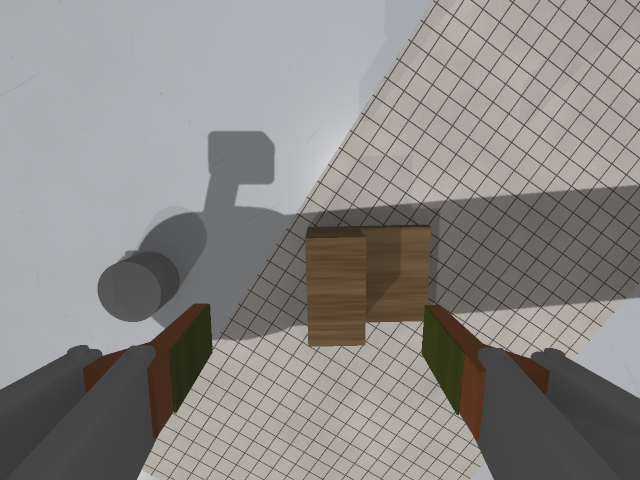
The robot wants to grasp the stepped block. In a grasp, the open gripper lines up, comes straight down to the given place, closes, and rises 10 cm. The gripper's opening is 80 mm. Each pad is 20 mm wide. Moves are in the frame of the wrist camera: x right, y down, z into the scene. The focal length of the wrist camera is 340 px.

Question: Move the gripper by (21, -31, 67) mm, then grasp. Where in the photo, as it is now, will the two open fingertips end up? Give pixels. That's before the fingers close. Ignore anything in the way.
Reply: (285, 243) and (423, 244)

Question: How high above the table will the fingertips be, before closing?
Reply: 15 mm

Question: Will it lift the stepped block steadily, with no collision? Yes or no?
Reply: Yes
